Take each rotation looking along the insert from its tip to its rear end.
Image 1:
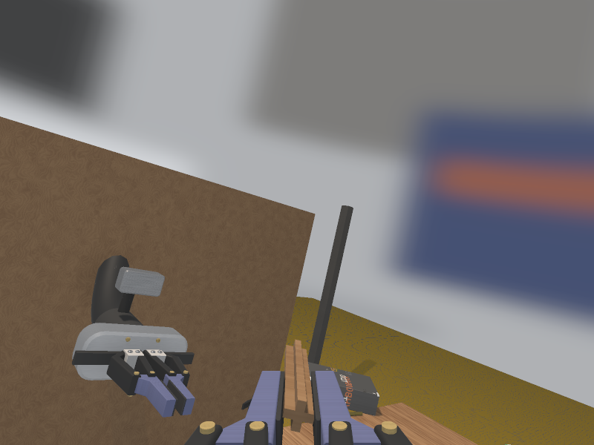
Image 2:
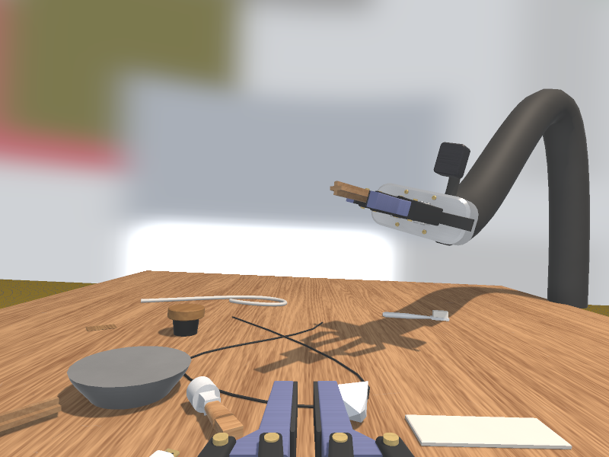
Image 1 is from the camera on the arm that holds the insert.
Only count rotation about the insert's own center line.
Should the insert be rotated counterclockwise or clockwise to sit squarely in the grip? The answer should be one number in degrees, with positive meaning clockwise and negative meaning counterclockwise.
13
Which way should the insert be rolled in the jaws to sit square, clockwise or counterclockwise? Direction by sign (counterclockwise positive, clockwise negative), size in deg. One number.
-13
